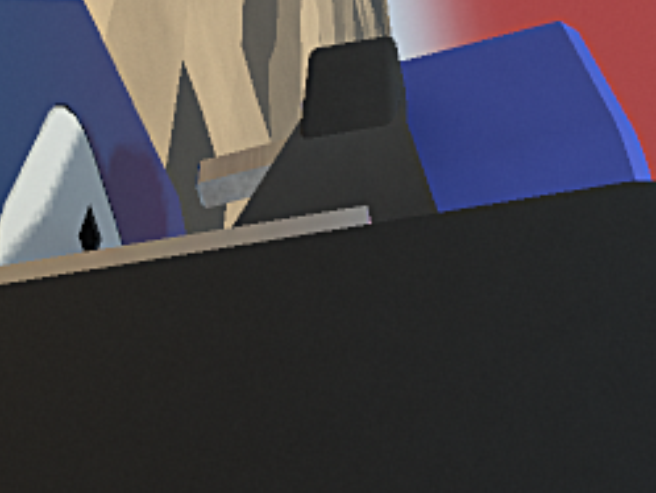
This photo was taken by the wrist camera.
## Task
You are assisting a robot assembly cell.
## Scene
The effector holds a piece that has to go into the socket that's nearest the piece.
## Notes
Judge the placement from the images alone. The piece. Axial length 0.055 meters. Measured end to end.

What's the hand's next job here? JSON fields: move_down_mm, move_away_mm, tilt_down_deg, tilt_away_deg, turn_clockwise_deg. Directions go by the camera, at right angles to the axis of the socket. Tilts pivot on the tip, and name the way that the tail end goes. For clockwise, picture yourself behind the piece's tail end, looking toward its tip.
{"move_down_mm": 4.1, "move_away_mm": -7.0, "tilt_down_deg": 3, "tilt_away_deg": -1, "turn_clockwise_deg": 0}
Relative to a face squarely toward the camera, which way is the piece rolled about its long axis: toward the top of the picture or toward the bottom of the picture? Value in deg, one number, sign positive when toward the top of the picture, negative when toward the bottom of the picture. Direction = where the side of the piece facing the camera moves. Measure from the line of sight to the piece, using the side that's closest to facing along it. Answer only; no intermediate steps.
-29
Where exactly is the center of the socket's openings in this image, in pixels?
[73, 285]
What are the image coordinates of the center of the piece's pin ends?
[194, 227]
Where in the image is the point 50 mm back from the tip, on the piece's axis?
[571, 130]
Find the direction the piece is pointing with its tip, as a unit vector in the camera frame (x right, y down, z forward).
[-0.97, 0.25, 0.02]
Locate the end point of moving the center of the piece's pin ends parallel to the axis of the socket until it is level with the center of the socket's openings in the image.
[86, 249]
